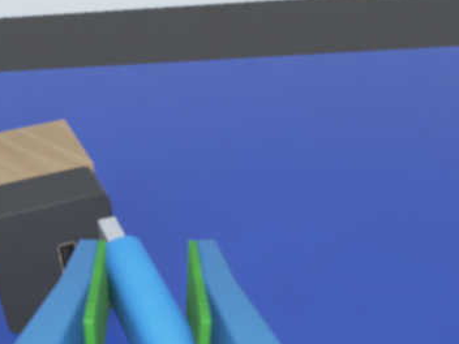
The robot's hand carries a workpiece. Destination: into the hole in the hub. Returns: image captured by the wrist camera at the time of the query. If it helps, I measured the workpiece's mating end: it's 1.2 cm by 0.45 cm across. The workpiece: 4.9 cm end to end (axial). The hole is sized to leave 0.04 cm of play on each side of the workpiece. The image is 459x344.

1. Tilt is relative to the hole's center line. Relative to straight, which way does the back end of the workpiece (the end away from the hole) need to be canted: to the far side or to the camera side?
Camera side
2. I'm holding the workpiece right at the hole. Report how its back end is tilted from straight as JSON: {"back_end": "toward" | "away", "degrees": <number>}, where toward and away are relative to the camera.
{"back_end": "away", "degrees": 3}
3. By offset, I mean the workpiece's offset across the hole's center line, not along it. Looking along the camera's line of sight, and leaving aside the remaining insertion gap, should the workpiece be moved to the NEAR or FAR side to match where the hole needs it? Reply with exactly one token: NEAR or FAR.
FAR
